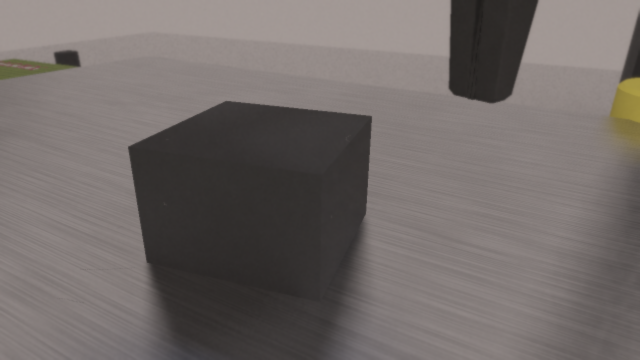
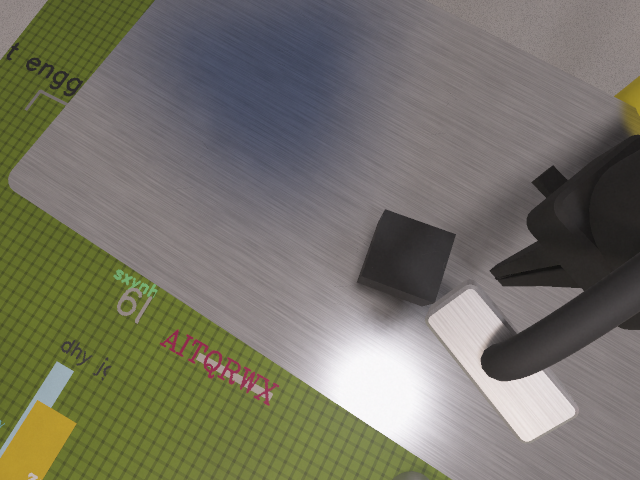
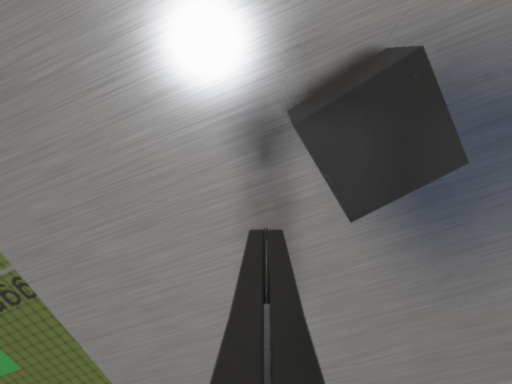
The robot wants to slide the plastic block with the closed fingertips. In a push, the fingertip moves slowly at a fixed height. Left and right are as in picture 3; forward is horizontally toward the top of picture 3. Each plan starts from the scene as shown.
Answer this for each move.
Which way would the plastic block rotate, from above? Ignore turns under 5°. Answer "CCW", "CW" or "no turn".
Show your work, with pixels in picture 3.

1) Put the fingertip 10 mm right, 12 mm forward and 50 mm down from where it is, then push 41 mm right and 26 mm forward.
Center of mass: [368, 134]
Path: [282, 175] to [355, 132]
The line of the push goes through the center of mass.
That leaves almost no lever to turn it.
Answer: no turn

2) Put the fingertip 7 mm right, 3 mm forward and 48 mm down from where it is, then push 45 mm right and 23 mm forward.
Center of mass: [368, 134]
Path: [276, 190] to [354, 154]
Looking along the push, its line passes 11 mm right of the center of mass.
Pushing on the right turns it counterclockwise.
Answer: CCW

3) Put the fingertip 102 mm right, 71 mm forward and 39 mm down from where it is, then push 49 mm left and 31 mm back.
Center of mass: [368, 134]
Path: [474, 73] to [365, 135]
The line of the push goes through the center of mass.
That leaves almost no lever to turn it.
Answer: no turn

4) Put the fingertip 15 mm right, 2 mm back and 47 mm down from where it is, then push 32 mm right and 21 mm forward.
Center of mass: [368, 134]
Path: [289, 198] to [345, 167]
Looking along the push, its line passes 14 mm right of the center of mass.
Pushing on the right turns it counterclockwise.
Answer: CCW

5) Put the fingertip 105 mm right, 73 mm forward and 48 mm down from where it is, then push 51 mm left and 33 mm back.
Center of mass: [368, 134]
Path: [469, 67] to [361, 130]
The line of the push goes through the center of mass.
That leaves almost no lever to turn it.
Answer: no turn
